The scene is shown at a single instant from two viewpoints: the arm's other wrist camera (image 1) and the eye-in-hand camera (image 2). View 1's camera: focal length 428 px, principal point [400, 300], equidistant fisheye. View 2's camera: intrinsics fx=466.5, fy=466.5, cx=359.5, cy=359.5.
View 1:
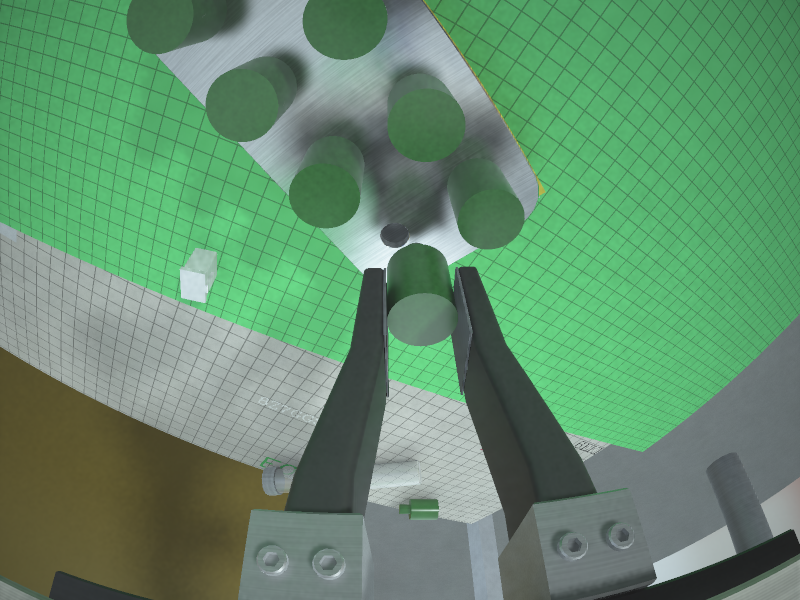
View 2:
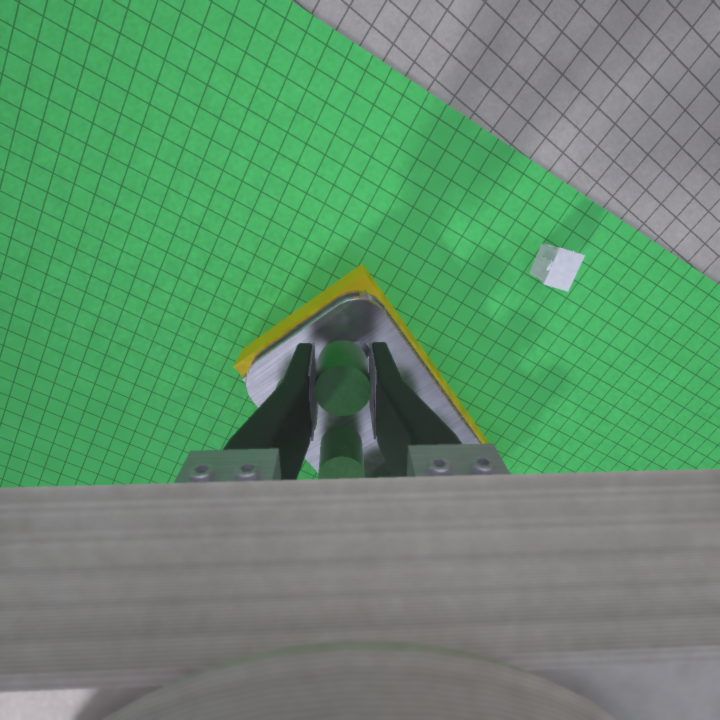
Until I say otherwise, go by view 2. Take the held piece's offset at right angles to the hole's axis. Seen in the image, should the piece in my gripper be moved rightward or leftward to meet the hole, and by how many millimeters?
Rightward, 6 mm
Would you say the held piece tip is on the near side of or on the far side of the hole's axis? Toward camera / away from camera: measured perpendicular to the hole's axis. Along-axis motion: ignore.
Near side
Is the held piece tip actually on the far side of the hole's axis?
No
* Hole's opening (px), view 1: [394, 235]
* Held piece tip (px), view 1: [415, 253]
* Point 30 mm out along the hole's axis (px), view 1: [396, 293]
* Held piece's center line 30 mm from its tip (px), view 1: [422, 317]
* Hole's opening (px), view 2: [358, 352]
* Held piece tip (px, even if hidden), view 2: [342, 354]
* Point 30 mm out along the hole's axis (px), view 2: [361, 385]
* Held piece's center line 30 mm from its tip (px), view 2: [342, 389]
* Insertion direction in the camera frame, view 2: [-0.04, -0.39, 0.92]
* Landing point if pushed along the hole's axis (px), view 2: [342, 347]
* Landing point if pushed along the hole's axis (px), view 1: [414, 241]
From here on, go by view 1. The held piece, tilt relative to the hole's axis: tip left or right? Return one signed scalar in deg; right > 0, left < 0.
0.0
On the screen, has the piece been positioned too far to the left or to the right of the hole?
It has been positioned too far to the right.
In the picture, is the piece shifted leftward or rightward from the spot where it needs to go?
It's shifted rightward.
